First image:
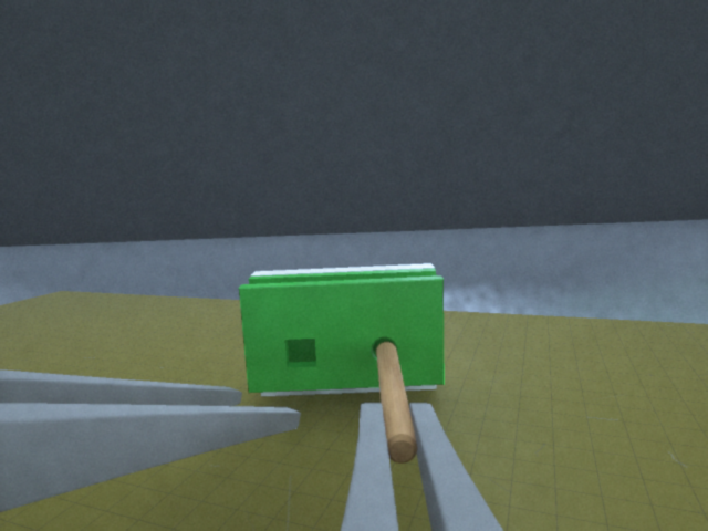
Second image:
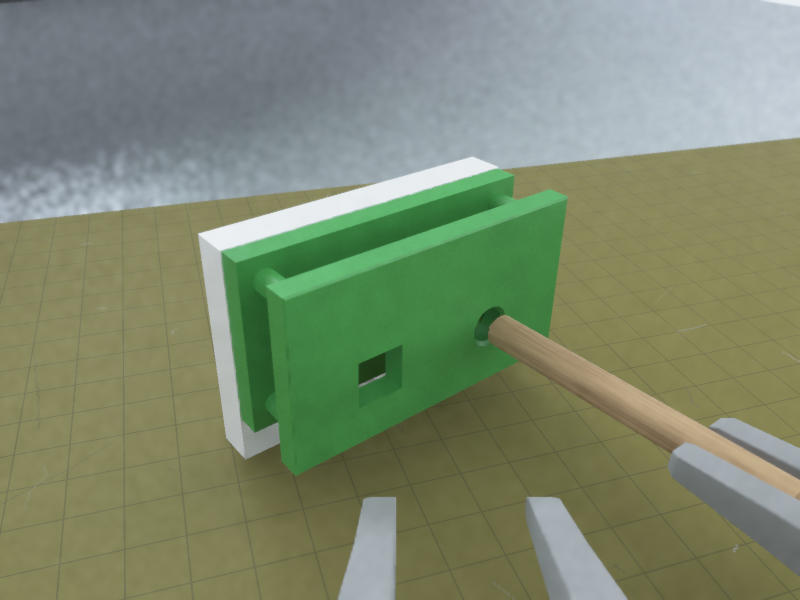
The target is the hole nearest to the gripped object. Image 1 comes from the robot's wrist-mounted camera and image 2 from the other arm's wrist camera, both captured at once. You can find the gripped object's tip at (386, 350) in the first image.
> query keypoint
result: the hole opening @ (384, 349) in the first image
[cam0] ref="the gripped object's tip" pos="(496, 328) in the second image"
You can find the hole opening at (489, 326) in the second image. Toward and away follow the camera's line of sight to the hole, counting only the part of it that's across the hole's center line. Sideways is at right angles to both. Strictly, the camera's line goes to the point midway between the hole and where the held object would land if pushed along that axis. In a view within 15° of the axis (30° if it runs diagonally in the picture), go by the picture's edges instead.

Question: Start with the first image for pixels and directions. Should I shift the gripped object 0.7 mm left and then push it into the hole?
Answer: Yes. It's already straight, so go ahead.
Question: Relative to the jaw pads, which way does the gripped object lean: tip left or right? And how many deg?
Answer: 1° right
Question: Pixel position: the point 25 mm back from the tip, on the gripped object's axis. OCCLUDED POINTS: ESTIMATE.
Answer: (390, 377)
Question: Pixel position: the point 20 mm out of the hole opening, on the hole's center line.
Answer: (387, 371)
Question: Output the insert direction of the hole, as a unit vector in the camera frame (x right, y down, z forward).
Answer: [0.00, -0.19, 0.98]
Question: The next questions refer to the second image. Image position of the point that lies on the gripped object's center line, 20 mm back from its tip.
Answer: (567, 369)
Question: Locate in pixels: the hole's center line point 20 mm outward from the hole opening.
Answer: (560, 369)
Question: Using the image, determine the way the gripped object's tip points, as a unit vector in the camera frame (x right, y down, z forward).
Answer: [-0.62, -0.39, 0.68]
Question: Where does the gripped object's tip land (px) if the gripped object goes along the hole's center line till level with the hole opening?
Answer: (491, 325)
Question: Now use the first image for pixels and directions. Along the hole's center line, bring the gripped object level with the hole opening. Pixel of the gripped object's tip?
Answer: (386, 349)
